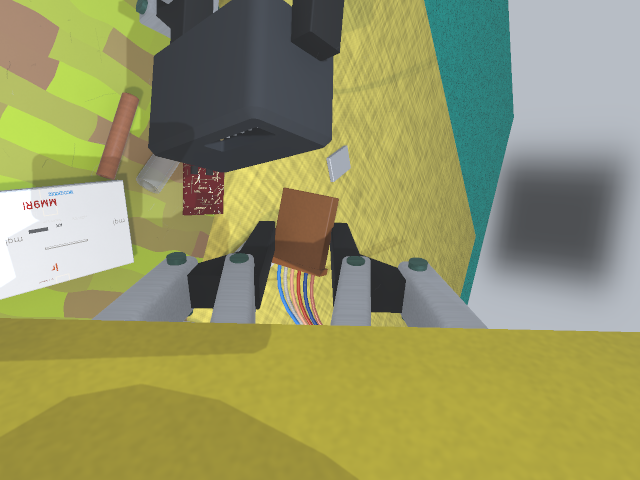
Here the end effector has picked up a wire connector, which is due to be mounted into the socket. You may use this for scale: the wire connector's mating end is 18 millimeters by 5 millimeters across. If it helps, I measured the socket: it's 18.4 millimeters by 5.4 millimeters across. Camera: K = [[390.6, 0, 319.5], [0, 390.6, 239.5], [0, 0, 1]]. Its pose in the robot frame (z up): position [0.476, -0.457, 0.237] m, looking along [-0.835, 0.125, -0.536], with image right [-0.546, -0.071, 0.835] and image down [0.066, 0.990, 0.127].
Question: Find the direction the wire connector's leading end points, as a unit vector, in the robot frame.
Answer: [-0.07, -0.99, 0.10]

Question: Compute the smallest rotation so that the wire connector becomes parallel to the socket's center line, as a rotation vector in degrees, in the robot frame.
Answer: [15, -2, -5]

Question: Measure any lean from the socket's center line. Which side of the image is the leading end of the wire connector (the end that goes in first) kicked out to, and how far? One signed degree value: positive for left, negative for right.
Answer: -8.7°

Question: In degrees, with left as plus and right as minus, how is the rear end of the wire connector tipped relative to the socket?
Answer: +8.7°

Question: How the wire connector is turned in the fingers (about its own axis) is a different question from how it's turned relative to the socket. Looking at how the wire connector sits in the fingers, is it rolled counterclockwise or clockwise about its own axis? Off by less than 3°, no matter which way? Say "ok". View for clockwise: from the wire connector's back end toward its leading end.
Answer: Counterclockwise

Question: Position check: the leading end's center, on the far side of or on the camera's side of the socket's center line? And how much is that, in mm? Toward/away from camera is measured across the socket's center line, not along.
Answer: Far side, 38 mm

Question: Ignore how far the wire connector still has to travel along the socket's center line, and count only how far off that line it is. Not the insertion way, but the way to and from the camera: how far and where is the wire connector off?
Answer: 38 mm too far from the camera

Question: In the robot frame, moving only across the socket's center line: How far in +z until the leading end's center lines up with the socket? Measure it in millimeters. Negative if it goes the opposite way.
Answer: 9

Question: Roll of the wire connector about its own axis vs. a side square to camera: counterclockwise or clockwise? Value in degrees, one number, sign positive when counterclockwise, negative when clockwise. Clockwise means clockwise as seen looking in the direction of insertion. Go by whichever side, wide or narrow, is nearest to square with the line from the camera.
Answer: 26.9

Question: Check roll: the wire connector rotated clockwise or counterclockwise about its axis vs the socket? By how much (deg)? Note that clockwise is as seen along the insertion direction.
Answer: Clockwise, 16.3°

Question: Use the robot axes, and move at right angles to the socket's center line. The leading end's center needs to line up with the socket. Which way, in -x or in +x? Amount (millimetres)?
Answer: +x, 41 mm

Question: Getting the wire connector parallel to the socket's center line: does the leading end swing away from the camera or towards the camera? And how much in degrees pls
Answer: Away, 12.8°

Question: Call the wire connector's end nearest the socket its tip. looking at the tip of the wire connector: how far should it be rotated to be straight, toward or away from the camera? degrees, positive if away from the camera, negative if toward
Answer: +12.8°

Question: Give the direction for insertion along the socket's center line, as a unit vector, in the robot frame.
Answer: [-0.15, -0.98, -0.15]
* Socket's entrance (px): (238, 140)
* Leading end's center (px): (310, 192)
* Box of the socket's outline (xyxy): [202, 127, 277, 151]
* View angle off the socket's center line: 71.4°
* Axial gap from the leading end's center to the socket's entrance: 2 mm
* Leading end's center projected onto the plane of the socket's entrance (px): (311, 184)
